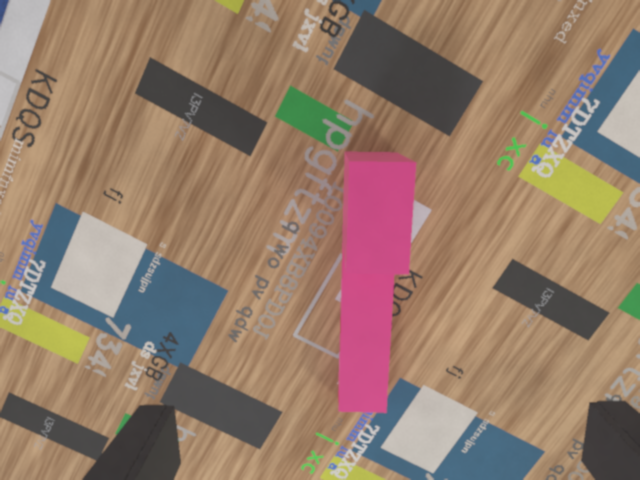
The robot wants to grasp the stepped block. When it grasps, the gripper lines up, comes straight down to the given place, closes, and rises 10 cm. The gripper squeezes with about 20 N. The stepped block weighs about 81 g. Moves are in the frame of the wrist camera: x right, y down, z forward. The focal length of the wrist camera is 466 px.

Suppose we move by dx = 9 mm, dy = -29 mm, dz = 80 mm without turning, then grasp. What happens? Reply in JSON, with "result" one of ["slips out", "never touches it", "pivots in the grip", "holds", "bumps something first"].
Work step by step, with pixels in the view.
Open fingertips: (261, 277) and (491, 273)
Their height above the table: 56 mm
Way in: clear.
Between the pads: nothing. They close 4 mm short of it.
Answer: {"result": "never touches it"}

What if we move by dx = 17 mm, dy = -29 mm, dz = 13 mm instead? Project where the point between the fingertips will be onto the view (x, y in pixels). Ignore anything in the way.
(441, 294)

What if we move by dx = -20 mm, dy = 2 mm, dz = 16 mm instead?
(293, 416)

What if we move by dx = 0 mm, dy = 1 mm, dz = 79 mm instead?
(353, 351)

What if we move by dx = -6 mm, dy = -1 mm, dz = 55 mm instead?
(340, 363)

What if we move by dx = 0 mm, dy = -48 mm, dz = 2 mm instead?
(378, 216)

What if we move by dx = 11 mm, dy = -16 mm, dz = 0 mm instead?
(428, 360)

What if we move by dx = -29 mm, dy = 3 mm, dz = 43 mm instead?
(270, 386)
